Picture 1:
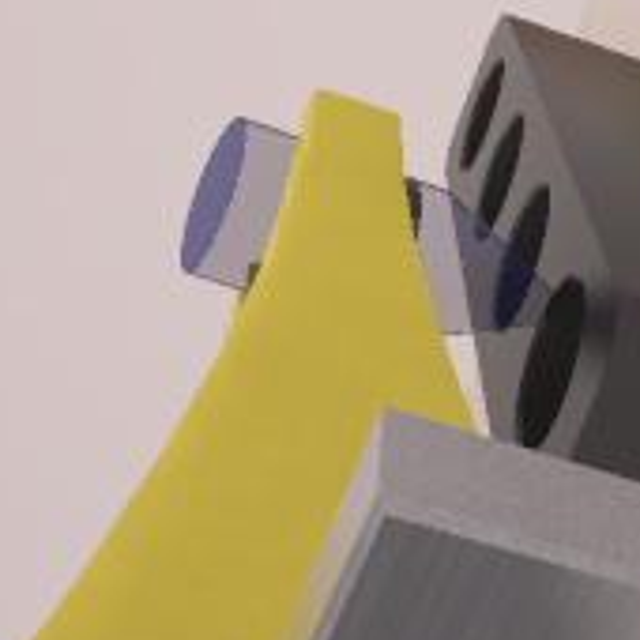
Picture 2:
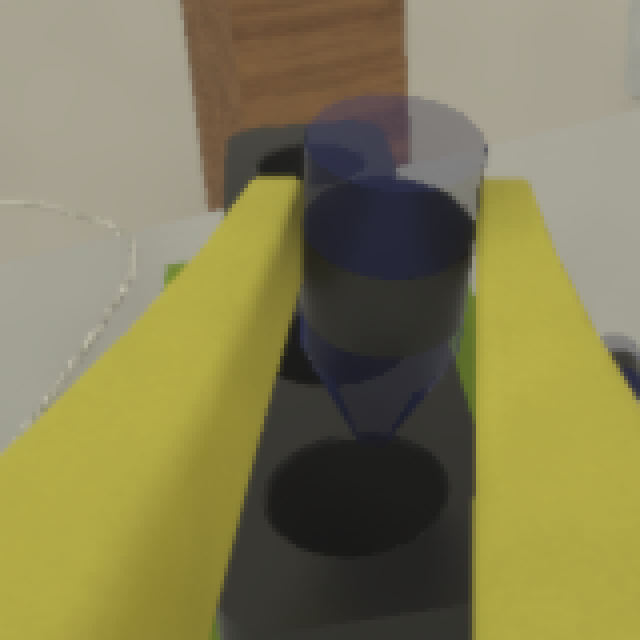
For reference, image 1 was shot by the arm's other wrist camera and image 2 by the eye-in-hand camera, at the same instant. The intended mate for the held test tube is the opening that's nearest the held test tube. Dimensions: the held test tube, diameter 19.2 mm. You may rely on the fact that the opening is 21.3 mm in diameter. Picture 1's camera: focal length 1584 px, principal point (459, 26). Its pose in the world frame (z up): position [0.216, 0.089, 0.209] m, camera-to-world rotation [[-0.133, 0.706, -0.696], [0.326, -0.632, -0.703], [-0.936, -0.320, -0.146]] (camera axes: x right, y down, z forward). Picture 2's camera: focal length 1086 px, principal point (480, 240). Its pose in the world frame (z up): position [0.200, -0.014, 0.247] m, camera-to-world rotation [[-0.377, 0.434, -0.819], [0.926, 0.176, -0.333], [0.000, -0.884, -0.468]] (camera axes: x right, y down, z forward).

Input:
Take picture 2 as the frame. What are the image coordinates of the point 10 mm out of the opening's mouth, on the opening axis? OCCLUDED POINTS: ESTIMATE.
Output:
(352, 423)

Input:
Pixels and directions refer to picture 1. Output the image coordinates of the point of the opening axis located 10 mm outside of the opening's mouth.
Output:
(470, 339)

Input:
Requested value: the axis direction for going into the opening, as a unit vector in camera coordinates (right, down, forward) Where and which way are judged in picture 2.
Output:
[0.00, 0.88, 0.47]

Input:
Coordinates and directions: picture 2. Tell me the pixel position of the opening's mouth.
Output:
(356, 489)

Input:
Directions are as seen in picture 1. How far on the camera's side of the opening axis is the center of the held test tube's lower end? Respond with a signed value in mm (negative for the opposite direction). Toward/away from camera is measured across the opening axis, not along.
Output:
-8.1

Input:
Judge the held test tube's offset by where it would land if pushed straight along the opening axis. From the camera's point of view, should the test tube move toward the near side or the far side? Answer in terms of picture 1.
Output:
Toward the near side.

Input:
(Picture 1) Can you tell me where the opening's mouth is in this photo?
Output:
(548, 364)

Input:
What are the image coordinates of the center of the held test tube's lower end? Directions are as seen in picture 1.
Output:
(543, 305)

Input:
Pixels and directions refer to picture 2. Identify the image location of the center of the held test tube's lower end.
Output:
(372, 432)

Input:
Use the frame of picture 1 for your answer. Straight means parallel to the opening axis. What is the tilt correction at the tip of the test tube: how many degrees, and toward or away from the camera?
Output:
11° toward the camera

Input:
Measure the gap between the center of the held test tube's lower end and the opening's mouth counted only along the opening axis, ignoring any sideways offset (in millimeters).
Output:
0.6

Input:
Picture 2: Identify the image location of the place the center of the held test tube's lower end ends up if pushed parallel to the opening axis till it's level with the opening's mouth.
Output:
(373, 436)

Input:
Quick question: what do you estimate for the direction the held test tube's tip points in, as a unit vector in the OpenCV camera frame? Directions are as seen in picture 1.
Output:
[0.88, 0.35, 0.33]

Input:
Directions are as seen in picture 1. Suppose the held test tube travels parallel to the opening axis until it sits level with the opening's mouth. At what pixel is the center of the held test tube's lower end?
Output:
(547, 307)

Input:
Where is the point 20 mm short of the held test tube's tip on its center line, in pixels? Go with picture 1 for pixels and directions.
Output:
(401, 257)
